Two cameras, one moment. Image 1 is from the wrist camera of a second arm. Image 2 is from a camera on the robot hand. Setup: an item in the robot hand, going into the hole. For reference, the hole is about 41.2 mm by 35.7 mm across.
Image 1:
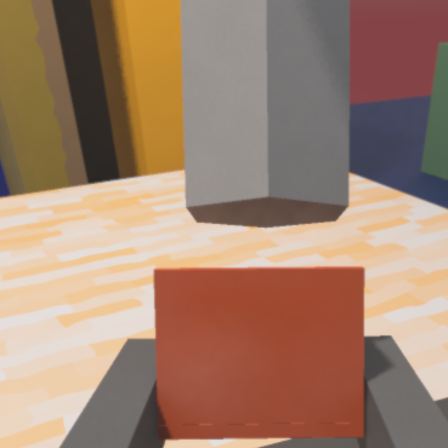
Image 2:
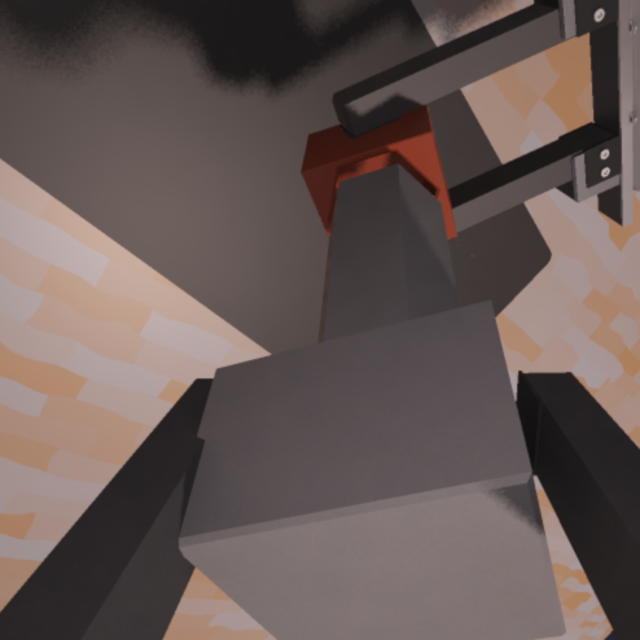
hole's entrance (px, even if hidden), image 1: [259, 274]
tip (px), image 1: [266, 214]
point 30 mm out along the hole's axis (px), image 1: [257, 145]
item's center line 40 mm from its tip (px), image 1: [265, 35]
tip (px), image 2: [384, 219]
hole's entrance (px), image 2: [382, 206]
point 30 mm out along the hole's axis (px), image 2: [383, 250]
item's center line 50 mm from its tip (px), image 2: [386, 306]
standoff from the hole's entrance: 14 mm
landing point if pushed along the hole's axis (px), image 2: [383, 200]
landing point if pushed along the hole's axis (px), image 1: [267, 274]

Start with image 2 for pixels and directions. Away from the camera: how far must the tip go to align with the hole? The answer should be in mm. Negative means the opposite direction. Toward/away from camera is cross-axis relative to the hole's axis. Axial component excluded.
2

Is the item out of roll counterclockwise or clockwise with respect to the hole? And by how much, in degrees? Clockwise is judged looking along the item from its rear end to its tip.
0°
